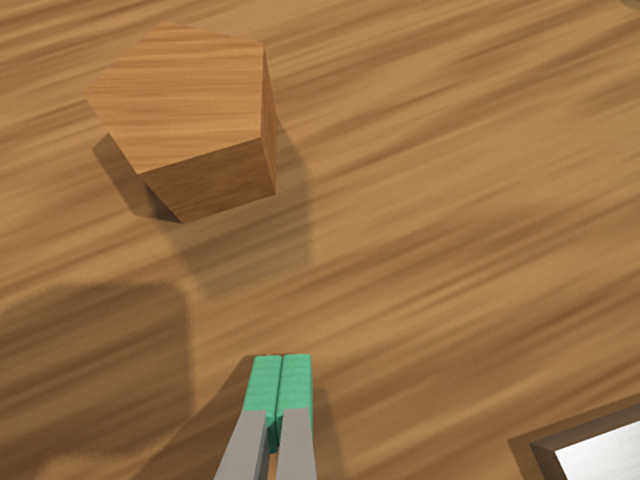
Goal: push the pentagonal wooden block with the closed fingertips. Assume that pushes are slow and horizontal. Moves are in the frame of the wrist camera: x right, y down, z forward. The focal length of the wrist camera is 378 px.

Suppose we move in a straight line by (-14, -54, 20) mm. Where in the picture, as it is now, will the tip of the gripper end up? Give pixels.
(242, 168)

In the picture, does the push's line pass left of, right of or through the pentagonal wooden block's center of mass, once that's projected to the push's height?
Right of it

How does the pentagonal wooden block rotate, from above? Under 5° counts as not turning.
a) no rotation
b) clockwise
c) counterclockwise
c
